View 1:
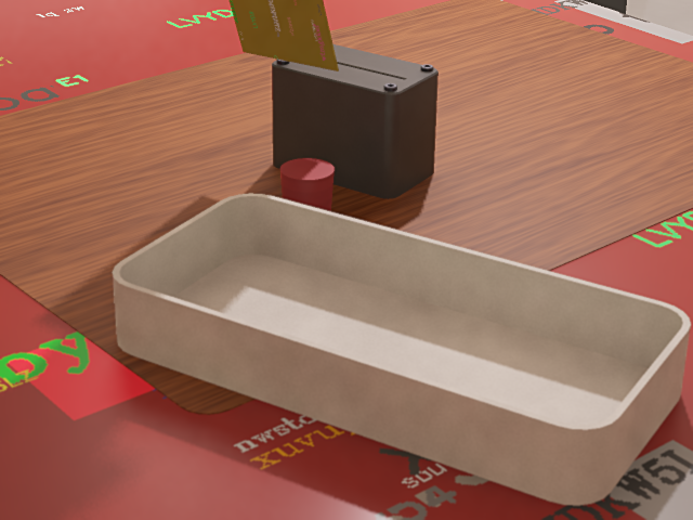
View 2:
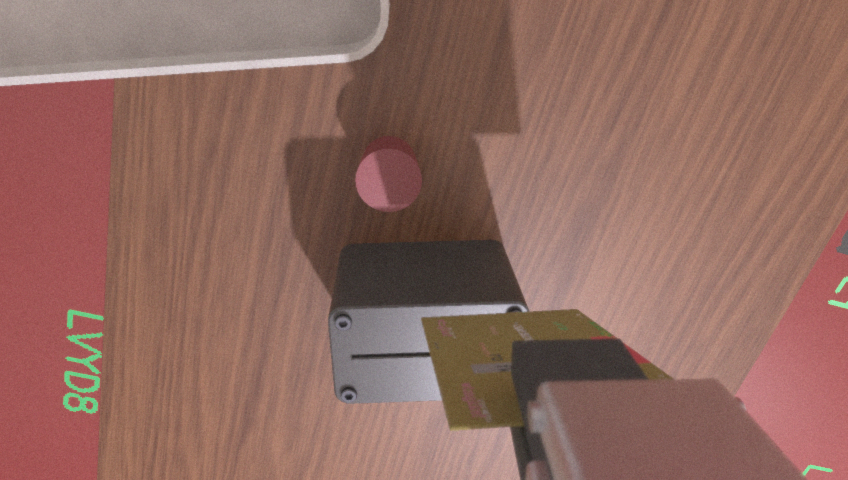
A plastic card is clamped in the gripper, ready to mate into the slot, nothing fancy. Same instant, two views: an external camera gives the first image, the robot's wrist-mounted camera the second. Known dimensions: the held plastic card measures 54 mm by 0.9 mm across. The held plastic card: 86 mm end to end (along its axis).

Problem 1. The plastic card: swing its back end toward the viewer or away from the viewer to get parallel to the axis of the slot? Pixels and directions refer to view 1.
away
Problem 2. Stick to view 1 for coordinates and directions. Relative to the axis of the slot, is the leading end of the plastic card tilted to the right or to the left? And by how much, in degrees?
11° right
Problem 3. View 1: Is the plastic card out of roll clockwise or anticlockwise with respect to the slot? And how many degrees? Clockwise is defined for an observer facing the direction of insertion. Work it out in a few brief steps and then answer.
Across its leading end, its midline runs from (246,52) to (335,70)
Matched to the slot, that would run from (246,52) to (335,71)
So it's rolled about 1° anticlockwise
=> 1° anticlockwise
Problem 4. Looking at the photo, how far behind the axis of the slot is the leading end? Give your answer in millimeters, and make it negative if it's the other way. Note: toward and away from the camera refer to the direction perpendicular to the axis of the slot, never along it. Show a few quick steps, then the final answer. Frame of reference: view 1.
View 1: leading end at (290,61), slot at (355,66)
View 2: leading end at (499,314), slot at (427,354)
Let g be the gap along the axis, d the offset away from view 1's camera, and s the offset to the right in view 1
s ≈ -30.2 mm
In view 1 it looks 2.1 mm out along the axis: 0.94 g + 0.34 d + 0.01 s = 2.1
In view 2 it looks 25.7 mm across the axis (right is positive): 0.51 d - 0.86 s = 25.7
Solving: g = 2.7 mm, d = -0.5 mm
=> -0.5
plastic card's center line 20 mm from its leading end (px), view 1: (281,24)
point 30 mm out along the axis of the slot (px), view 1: (356,4)
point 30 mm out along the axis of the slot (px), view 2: (433,411)
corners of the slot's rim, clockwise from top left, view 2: (354,355), (500,350), (500,353), (354,358)
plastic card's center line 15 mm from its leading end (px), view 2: (508,325)
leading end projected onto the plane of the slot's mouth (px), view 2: (498,310)
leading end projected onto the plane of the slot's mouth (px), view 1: (290,66)
